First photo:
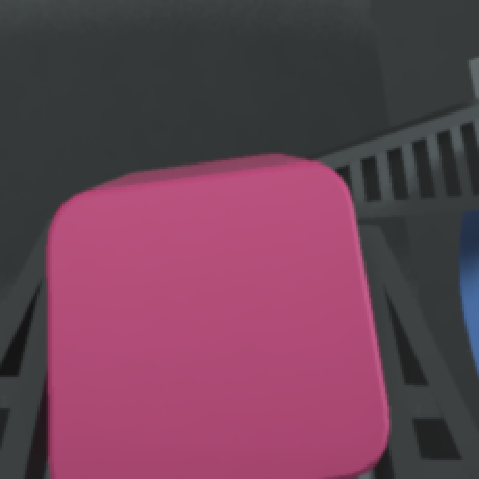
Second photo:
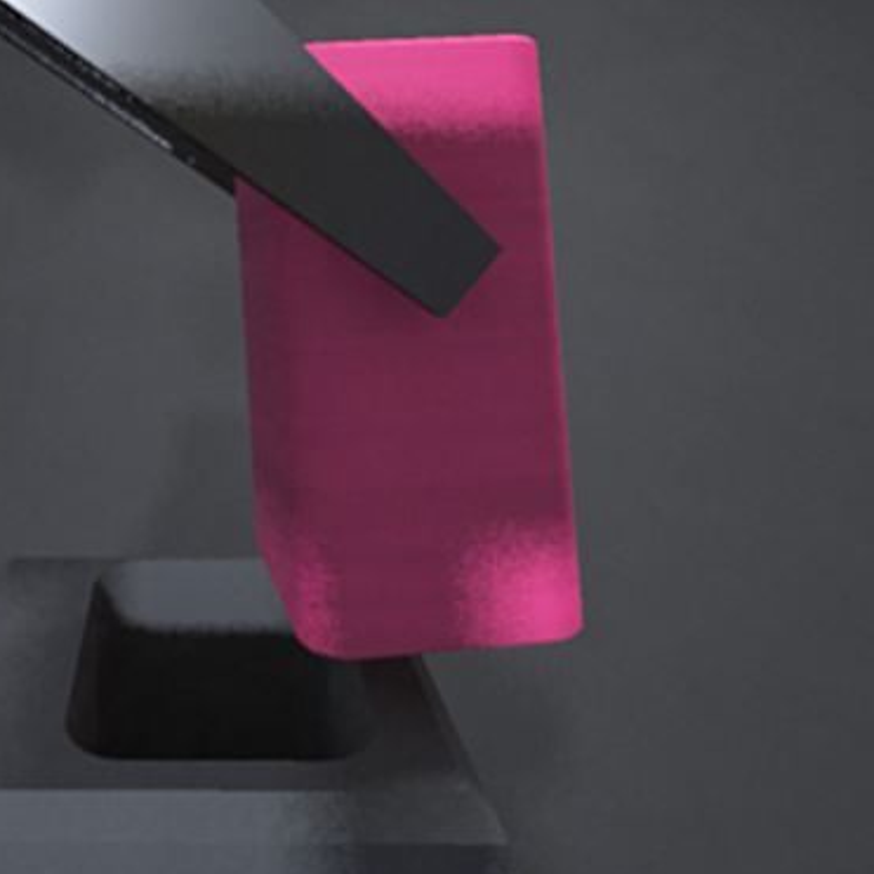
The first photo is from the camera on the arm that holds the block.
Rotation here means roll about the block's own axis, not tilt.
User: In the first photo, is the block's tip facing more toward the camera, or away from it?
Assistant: Away

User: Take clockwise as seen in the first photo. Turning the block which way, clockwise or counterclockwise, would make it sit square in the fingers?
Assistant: Clockwise

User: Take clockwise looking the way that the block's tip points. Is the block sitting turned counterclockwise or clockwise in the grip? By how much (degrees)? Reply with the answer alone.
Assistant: 8 degrees counterclockwise
